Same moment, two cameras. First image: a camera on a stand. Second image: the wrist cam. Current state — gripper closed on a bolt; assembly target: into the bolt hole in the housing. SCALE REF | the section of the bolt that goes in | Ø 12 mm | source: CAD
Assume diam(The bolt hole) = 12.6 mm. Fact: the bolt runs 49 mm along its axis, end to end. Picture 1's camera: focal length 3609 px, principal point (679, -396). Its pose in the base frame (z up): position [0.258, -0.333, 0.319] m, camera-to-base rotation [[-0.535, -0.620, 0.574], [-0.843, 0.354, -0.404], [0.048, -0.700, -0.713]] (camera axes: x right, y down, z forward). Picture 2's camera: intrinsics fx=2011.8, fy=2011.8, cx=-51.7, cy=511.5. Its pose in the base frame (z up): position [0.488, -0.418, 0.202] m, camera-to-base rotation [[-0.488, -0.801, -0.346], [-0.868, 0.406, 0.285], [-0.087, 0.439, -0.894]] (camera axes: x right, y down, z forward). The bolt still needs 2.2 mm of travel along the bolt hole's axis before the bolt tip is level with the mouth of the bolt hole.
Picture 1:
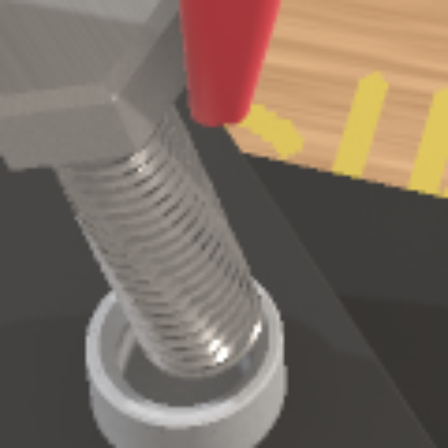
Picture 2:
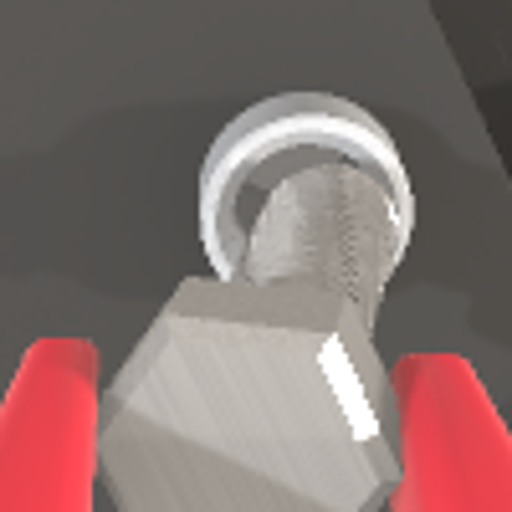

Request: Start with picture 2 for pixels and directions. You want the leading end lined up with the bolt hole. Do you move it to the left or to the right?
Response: left

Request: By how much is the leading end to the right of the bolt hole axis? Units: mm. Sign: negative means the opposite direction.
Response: 1.8

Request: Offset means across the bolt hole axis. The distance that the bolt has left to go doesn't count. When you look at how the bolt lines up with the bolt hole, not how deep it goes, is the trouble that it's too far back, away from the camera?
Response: Yes

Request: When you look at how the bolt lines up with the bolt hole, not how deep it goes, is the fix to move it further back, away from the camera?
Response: No

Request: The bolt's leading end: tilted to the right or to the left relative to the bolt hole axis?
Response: right

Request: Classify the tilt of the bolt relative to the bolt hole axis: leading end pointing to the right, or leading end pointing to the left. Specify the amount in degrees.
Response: right, 11 deg

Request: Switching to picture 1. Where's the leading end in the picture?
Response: (203, 326)

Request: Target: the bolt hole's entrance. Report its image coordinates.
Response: (184, 339)

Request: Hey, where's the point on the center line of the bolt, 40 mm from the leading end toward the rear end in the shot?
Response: (84, 74)

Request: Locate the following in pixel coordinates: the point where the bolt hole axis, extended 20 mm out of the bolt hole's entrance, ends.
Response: (173, 214)

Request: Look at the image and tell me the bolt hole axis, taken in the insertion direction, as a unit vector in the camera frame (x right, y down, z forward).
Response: [-0.05, 0.70, 0.71]

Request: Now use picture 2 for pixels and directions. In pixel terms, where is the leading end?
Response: (330, 228)

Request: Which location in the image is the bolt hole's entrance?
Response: (306, 219)

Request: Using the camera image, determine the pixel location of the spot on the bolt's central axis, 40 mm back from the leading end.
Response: (257, 408)

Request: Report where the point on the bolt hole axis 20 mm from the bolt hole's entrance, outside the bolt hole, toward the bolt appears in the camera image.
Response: (324, 298)

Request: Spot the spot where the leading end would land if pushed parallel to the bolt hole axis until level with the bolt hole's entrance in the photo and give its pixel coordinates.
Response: (328, 220)

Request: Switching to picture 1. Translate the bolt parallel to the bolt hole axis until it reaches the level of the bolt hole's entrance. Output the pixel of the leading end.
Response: (204, 339)
